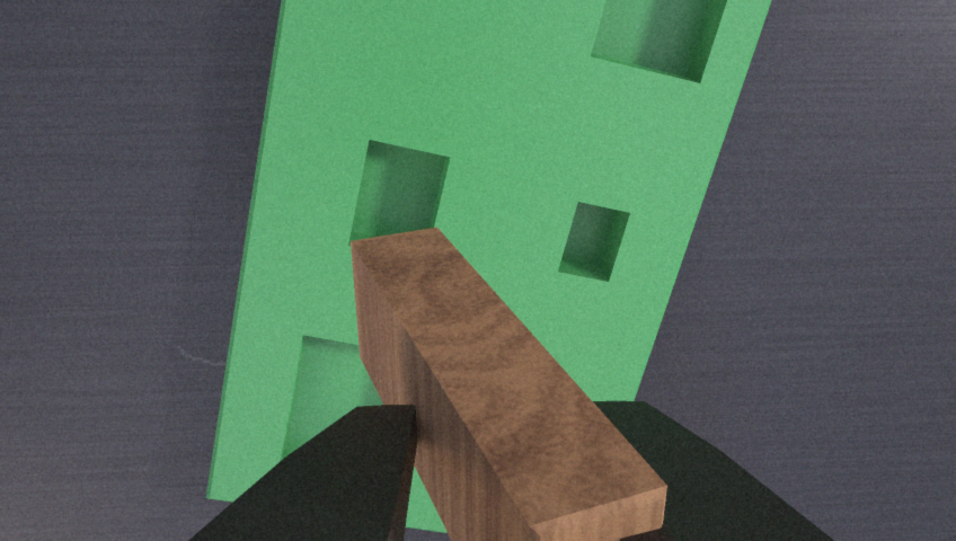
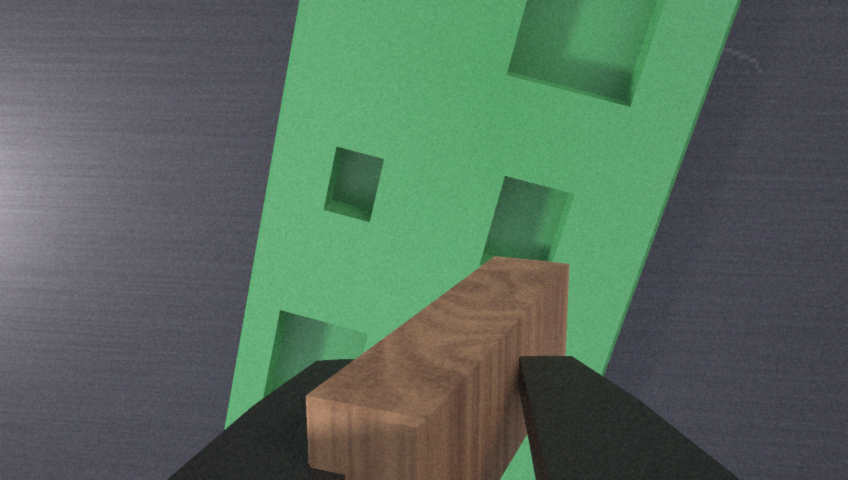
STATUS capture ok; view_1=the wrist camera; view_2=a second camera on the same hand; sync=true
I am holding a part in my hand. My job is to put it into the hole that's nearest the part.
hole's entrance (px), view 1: (398, 202)
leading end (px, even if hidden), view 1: (396, 291)
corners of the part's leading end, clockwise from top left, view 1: (354, 242), (431, 230), (435, 335), (362, 349)
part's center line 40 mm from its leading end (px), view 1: (517, 474)
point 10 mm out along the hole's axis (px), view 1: (397, 218)
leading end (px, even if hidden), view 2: (530, 312)
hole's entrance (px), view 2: (525, 230)
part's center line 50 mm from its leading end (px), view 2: (390, 470)
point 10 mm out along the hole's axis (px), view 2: (526, 245)
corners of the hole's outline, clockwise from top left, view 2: (504, 175), (574, 194), (546, 283), (479, 265)
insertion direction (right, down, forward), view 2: [0.11, -0.31, 0.94]
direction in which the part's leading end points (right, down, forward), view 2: [0.39, -0.21, 0.90]
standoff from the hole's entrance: 42.6 mm
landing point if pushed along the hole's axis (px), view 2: (525, 230)
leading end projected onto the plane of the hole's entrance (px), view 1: (399, 201)

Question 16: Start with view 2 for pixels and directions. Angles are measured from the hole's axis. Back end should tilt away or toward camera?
away

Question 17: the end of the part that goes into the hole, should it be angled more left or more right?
left

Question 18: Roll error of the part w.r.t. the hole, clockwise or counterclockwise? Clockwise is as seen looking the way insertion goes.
counterclockwise

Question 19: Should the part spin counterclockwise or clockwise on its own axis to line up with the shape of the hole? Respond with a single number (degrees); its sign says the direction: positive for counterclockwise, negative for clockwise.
-15

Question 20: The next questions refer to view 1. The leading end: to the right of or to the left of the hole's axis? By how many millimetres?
right, 0.2 mm

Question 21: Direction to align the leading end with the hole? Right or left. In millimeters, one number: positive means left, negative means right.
0.2
